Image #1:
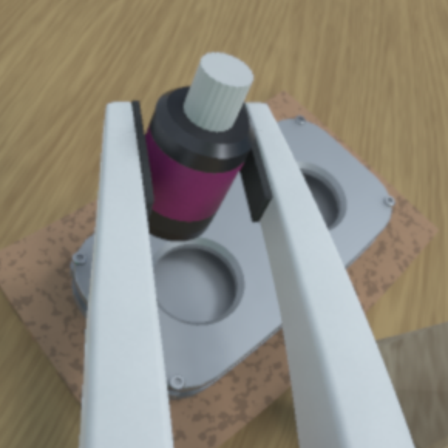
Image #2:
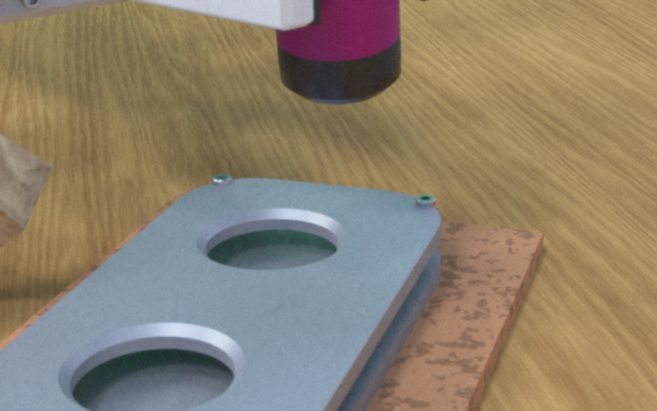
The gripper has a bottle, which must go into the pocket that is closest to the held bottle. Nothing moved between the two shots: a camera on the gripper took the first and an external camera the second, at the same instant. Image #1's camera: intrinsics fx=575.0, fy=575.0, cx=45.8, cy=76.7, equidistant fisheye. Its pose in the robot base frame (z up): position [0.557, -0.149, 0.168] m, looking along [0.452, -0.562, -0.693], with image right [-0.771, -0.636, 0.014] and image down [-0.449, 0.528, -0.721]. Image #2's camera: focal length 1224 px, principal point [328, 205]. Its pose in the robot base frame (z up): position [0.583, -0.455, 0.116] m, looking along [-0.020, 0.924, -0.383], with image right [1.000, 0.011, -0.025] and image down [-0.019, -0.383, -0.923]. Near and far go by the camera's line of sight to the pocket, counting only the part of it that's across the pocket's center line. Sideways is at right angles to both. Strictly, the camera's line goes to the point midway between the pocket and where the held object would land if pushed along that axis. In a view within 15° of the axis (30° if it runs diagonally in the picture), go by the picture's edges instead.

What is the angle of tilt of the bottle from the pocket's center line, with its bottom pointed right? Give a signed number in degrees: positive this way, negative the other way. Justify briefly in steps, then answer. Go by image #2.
Bottom at [341, 80]
10 mm back along its center line: [338, 32]
If it were straight, that would be at [340, 29]
The difference has a component of 2.2 px left
At about 5.32 px/mm, that's 2.2 / 5.32 = 0.4 mm
Its upper end leans asin(0.4 / 10) = 2° that way, so its bottom points right
So: 2
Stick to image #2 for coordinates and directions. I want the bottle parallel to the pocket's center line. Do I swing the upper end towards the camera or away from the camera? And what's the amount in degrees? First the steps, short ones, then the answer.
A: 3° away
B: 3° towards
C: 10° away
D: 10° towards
If it were straight, the bottle would be seen about 73° from end-on
It's seen about 63° from end-on
Its upper end leans 73 - 63 = 10° towards the camera, so its bottom points away from the camera
So: C
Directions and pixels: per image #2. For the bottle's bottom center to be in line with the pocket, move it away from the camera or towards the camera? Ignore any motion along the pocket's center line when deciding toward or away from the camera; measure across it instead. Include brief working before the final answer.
Image #2: bottom at [341, 80], pocket at [271, 237]
Image #1: bottom at [166, 210], pocket at [196, 279]
Let g be the gap along the axis, d the offset away from image #2's camera, and s the offset to the right in image #2
s ≈ 14.6 mm
In image #2 it looks 29.3 mm out along the axis: 0.91 g + 0.41 d - 0.01 s = 29.3
In image #1 it looks 12.2 mm out along the axis: 0.49 g - 0.87 d + 0.07 s = 12.2
Solving: g = 30.4 mm, d = 4.3 mm
So: towards
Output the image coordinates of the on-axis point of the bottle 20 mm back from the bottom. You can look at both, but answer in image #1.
[191, 154]
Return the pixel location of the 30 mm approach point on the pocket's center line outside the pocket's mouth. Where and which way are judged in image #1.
[223, 226]
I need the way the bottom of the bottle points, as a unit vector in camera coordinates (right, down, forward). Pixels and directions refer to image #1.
[-0.15, 0.79, 0.60]
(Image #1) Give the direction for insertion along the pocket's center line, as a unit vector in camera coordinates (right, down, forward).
[-0.01, 0.72, 0.69]
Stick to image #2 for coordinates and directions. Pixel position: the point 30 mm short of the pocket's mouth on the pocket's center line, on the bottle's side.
[264, 91]
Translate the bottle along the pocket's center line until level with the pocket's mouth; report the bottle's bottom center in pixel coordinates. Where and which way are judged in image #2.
[344, 226]
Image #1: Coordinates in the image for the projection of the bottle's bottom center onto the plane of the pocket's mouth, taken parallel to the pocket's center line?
[147, 265]
